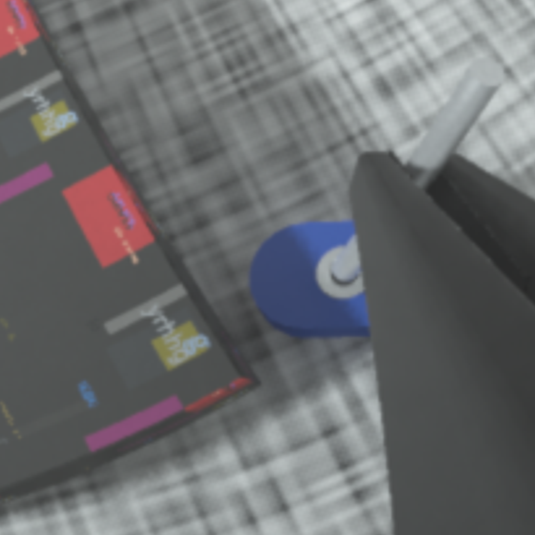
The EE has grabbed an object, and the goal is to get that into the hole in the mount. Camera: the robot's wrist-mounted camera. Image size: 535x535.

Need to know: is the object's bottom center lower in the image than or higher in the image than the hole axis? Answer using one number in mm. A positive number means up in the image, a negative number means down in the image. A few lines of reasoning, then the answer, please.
Bottom at (345, 268), hole at (344, 271)
Gap along the axis ≈ 4.1 mm
Pushed straight in, it lands at (344, 272)
Its miss has a component of 0.5 px down in the image
Scale that way ≈ 5.02 px/mm
Offset = 0.5 / 5.02 = 0.1 mm
Final answer: -0.1

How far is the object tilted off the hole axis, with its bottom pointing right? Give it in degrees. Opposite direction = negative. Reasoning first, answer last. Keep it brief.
Bottom at (345, 268)
50 mm back along its center line: (466, 103)
If it were straight, that would be at (354, 200)
The difference has a component of 135.1 px right
At about 7.73 px/mm, that's 135.1 / 7.73 = 17.5 mm
Its top leans asin(17.5 / 50) = 20° that way, so its bottom points left
Final answer: -20

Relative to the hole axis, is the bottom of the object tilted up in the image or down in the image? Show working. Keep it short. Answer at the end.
Bottom at (345, 268)
50 mm back along its center line: (466, 103)
If it were straight, that would be at (354, 200)
The difference has a component of 81.4 px up in the image
At about 7.12 px/mm, that's 81.4 / 7.12 = 11.4 mm
Its top leans asin(11.4 / 50) = 13° that way, so its bottom points down in the image
Final answer: down

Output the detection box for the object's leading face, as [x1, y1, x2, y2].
[331, 256, 358, 280]

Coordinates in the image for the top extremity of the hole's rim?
(342, 258)

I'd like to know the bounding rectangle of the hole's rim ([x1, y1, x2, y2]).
[330, 258, 359, 285]

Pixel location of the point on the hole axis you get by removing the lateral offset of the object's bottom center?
(345, 268)
